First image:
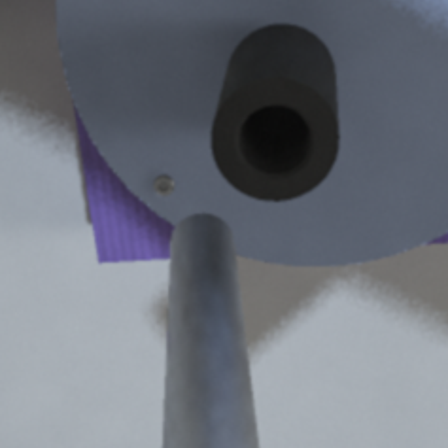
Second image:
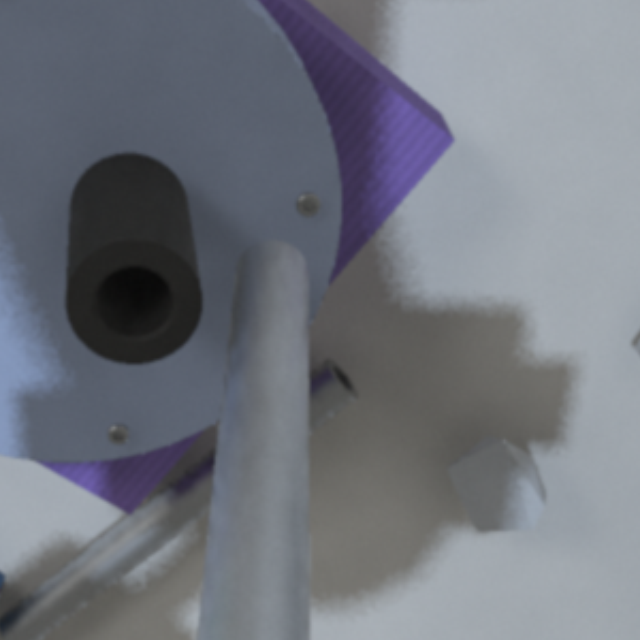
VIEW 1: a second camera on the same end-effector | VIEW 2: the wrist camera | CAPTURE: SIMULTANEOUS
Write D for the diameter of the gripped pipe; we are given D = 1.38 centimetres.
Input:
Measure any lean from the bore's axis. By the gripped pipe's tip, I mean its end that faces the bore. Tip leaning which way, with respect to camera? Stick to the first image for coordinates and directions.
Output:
Away from the camera.
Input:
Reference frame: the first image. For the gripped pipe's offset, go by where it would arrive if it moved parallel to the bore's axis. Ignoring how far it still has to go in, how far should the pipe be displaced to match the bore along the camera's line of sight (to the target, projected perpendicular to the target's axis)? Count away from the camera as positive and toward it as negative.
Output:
-24.3 mm
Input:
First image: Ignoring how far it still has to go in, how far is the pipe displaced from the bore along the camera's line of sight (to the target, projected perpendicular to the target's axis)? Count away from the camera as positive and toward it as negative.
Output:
+24.3 mm
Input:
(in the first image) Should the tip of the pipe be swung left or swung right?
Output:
It should be swung right.
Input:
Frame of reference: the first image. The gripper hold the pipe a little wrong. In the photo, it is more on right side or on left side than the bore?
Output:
Left side
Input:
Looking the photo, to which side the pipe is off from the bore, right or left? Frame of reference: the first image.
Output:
Left
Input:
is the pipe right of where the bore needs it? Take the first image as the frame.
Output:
no
